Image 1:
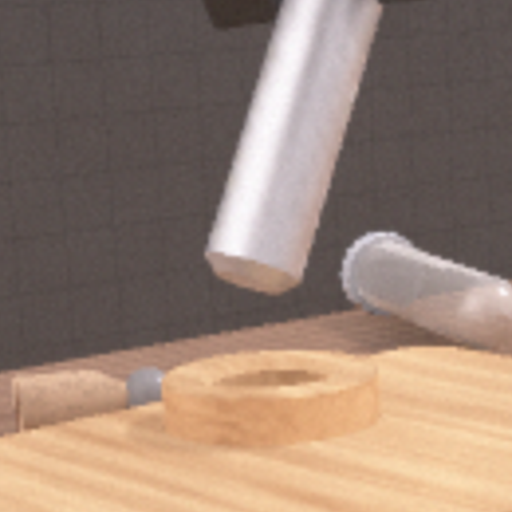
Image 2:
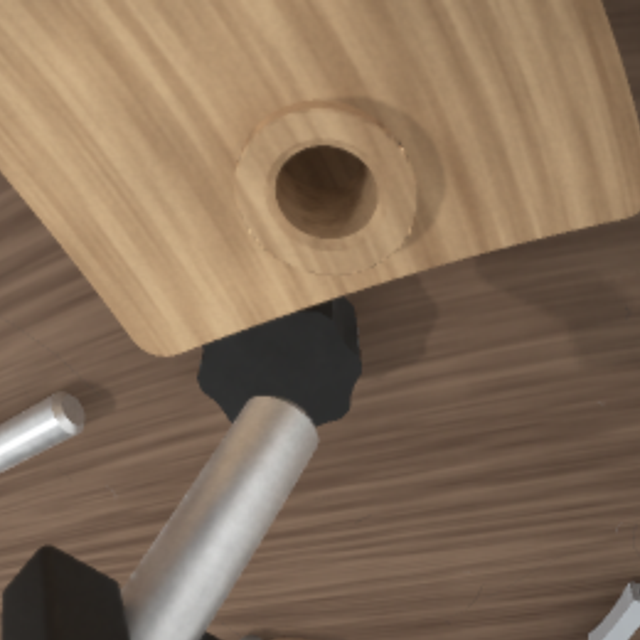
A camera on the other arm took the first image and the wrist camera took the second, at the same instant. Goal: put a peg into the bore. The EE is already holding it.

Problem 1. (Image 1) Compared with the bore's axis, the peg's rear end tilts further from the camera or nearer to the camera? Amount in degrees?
19° further
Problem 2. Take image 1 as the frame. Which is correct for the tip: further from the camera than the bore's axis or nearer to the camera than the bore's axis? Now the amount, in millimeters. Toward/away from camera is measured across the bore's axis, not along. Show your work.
Image 1: tip at (248, 282), bore at (270, 371)
Image 2: tip at (286, 416), bore at (327, 196)
Let g be the gap along the axis, d the offset away from image 1's camera, and s the offset to the right in image 1
s ≈ -2.0 mm
In image 1 it looks 11.8 mm out along the axis: 0.98 g + 0.21 d = 11.8
In image 2 it looks 33.7 mm out along the axis: 0.34 g + 0.89 d - 0.31 s = 33.7
Solving: g = 4.4 mm, d = 35.5 mm
=> 35.5 mm further
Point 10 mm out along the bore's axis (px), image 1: (265, 284)
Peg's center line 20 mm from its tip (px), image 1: (291, 139)
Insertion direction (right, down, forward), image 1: [0.04, 0.97, 0.23]
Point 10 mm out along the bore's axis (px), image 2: (331, 224)
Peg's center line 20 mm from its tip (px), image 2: (225, 514)
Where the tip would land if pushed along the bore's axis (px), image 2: (287, 399)
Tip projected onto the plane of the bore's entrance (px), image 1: (250, 316)
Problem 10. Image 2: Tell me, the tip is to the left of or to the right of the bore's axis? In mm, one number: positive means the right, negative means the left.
-6.3
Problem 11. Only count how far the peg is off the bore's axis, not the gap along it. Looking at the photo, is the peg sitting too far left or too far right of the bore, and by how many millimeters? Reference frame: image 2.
Too far left, 6.3 mm
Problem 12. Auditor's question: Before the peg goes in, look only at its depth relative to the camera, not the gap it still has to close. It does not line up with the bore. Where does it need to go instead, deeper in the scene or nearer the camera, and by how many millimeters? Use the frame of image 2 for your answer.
Nearer the camera, 35.1 mm
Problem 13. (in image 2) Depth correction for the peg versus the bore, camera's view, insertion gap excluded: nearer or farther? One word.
nearer
